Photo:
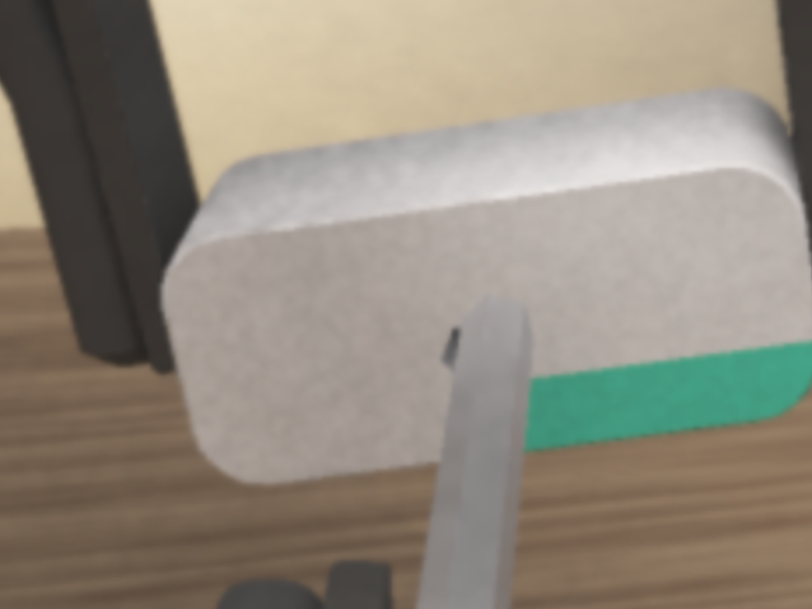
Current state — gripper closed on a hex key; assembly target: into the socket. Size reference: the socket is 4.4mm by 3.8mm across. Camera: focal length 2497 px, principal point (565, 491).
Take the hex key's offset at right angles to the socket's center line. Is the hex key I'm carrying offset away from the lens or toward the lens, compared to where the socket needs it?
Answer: It's offset toward the lens.
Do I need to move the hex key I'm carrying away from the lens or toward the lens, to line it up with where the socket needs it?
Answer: I need to move it away from the lens.
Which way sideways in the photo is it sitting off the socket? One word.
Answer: right
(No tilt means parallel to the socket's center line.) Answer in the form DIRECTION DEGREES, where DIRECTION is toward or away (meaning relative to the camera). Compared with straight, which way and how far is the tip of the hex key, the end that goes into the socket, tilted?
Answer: toward 2
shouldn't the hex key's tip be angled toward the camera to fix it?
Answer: no
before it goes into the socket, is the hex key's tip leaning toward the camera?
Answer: yes
